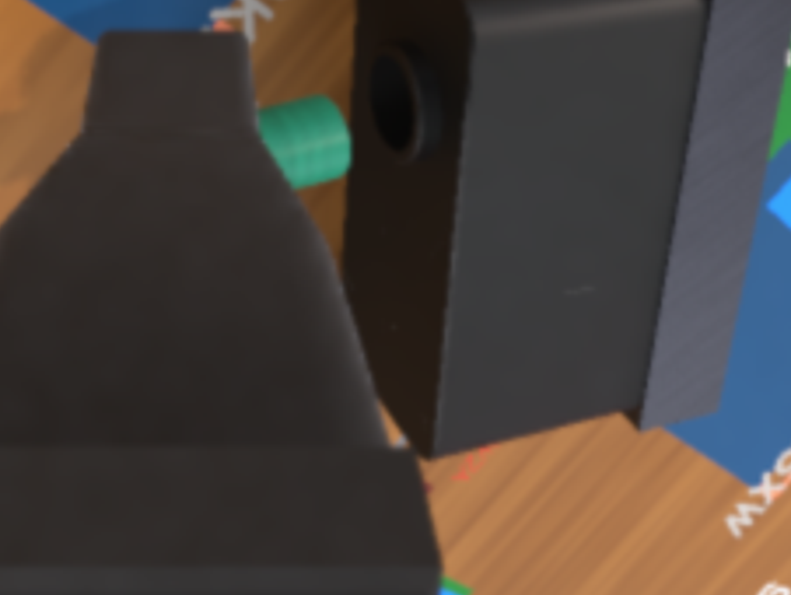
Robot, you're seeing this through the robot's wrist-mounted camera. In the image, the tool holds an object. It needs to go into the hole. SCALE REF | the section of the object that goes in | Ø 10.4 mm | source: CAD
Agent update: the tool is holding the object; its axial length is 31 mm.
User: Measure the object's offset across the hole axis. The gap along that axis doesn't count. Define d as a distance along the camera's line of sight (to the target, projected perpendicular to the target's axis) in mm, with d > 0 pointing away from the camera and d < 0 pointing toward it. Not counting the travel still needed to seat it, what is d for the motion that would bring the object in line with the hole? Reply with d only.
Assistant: 3.1
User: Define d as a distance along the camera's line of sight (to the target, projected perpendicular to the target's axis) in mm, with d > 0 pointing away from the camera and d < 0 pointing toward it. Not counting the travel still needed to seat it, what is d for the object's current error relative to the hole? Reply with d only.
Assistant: -3.1
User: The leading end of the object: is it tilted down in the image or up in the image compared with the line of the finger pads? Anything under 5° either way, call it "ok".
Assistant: ok
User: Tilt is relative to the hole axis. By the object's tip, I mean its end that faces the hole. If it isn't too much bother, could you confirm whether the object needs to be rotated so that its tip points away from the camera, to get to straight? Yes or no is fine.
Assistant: No
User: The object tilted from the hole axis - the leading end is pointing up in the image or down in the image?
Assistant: up
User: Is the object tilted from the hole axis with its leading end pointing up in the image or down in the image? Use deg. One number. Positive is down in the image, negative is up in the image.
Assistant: -4.4
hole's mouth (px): (390, 103)
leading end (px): (326, 135)
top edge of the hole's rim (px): (381, 54)
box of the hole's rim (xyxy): [368, 54, 414, 151]
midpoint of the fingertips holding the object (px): (173, 149)
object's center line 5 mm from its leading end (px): (291, 145)
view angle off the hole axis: 64.8°
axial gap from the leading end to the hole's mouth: 1.07 cm
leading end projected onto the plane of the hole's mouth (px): (405, 122)
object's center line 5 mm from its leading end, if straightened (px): (288, 142)
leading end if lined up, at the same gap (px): (313, 115)
